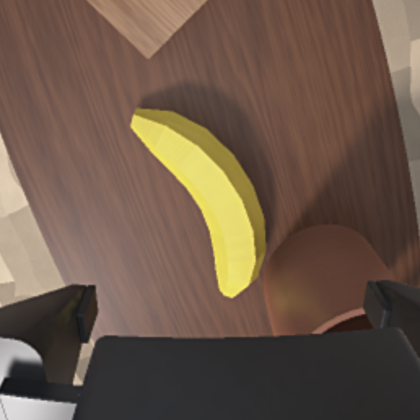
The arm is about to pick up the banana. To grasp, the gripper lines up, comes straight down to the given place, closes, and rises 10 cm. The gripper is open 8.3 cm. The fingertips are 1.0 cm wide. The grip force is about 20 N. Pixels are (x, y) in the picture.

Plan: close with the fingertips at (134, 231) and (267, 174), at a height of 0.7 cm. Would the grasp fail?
No
